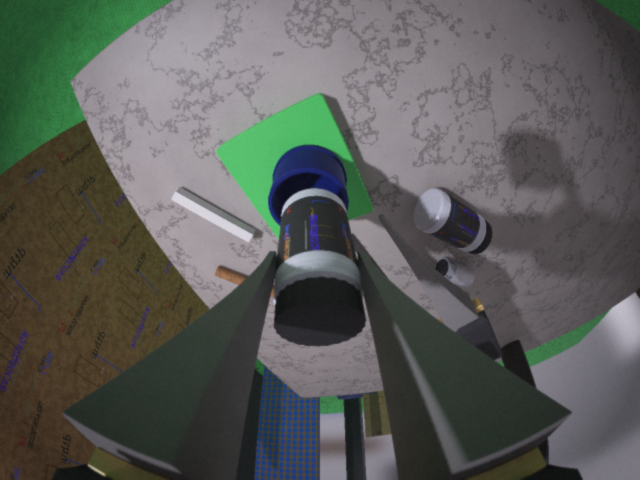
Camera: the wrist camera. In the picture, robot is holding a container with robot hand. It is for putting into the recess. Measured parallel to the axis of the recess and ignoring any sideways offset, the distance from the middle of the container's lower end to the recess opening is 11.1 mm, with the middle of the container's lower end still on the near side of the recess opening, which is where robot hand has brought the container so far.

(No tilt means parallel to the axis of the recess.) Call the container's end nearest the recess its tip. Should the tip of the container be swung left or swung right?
It should be swung right.

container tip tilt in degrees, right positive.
-2

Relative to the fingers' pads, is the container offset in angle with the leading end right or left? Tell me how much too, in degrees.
2° left

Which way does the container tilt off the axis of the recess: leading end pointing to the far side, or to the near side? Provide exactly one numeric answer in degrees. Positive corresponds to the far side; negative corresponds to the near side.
-1

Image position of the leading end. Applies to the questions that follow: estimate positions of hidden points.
(314, 214)

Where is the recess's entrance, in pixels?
(308, 205)

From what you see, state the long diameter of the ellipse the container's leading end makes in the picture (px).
58

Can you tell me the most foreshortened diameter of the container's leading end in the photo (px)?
47

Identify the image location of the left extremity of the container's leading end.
(285, 214)

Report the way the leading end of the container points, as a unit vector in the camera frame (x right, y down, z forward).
[-0.04, -0.68, 0.73]

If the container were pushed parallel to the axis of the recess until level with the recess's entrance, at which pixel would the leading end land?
(314, 205)

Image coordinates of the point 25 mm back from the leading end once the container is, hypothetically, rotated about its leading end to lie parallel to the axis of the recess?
(313, 240)
